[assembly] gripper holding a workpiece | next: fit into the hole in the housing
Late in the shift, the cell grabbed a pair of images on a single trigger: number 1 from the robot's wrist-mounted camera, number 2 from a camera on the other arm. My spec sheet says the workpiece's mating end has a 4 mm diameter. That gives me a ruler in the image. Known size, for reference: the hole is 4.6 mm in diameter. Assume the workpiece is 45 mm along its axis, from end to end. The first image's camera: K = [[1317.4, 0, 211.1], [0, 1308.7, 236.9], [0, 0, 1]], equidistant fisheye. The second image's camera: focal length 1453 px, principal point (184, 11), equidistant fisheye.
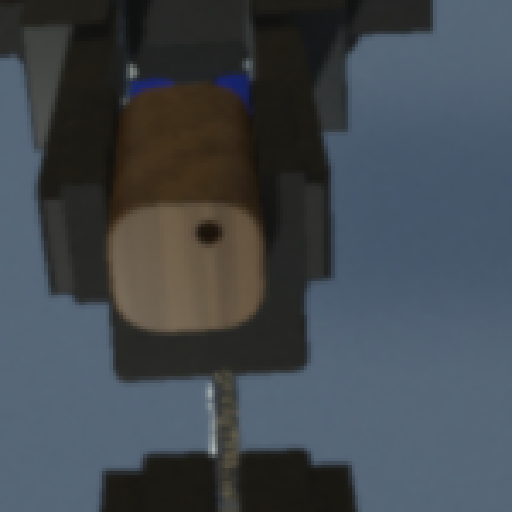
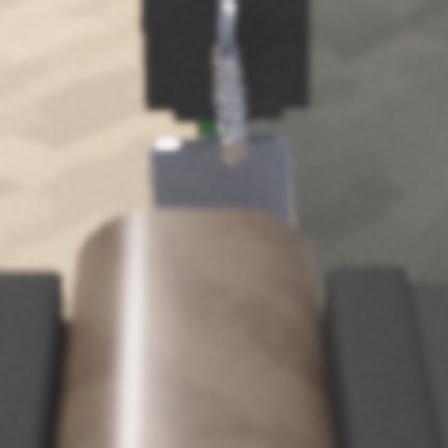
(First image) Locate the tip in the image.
(224, 382)

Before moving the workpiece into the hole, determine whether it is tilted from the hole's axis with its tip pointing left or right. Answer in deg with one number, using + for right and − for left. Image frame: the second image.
0

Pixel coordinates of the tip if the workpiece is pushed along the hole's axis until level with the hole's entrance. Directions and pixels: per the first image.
(217, 232)

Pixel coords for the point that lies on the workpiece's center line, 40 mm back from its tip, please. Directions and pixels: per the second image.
(225, 34)

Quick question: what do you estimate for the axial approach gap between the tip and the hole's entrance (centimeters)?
4.37 cm

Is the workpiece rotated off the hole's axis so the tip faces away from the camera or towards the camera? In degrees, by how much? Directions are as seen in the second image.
towards, 3°

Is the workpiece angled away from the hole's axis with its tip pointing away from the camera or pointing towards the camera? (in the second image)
towards

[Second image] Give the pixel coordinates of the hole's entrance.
(232, 349)

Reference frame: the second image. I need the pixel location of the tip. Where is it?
(233, 152)

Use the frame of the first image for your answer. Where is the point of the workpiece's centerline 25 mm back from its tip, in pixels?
(227, 489)

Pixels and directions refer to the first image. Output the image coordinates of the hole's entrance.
(209, 233)

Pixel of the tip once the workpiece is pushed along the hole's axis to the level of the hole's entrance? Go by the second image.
(244, 349)

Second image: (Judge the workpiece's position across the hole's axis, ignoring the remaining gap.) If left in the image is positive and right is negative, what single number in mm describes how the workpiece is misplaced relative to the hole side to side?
-1.4 mm

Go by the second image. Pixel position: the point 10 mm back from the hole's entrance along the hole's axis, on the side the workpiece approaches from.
(229, 297)

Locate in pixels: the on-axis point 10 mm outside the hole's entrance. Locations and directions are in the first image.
(210, 262)
